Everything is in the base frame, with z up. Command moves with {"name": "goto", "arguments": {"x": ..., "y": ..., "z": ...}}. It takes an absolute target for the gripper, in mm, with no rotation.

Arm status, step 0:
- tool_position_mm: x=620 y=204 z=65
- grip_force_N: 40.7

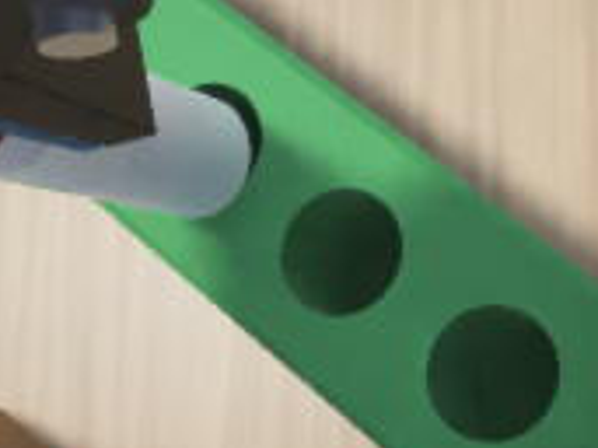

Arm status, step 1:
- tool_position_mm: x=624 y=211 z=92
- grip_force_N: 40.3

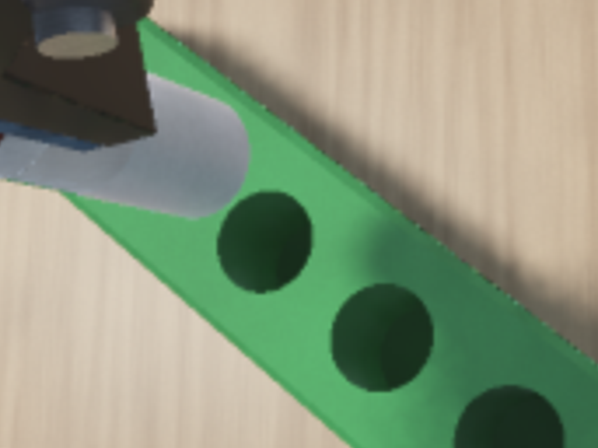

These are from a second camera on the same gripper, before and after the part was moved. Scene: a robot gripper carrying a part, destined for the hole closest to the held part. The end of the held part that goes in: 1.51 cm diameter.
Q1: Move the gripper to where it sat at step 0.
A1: {"name": "goto", "arguments": {"x": 620, "y": 204, "z": 65}}

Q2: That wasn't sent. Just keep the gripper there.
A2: {"name": "goto", "arguments": {"x": 624, "y": 211, "z": 92}}
